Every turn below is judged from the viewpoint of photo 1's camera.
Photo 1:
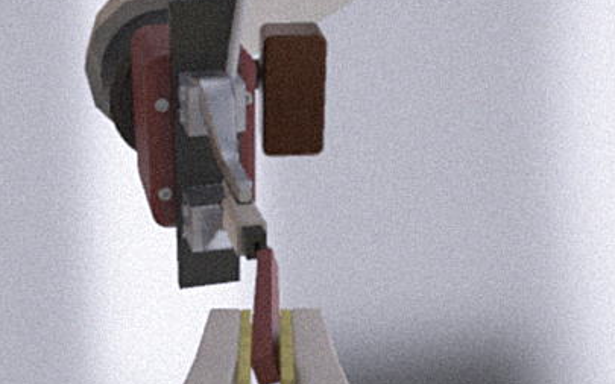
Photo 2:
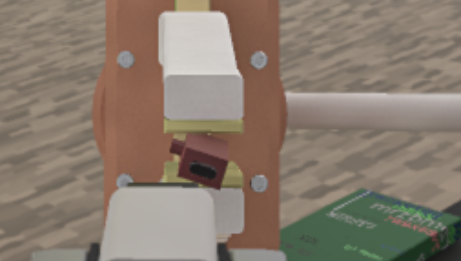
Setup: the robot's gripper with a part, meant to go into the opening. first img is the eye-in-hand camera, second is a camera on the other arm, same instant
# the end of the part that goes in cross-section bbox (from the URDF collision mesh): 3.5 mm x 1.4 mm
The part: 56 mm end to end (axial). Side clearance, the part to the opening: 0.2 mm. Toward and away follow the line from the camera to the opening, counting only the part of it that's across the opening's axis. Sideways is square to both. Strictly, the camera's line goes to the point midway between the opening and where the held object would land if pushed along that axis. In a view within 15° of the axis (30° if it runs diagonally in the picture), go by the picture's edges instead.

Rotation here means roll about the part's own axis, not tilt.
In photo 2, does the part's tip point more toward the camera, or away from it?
toward
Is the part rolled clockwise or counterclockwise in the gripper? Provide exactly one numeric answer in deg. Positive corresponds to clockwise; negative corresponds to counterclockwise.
-17.5
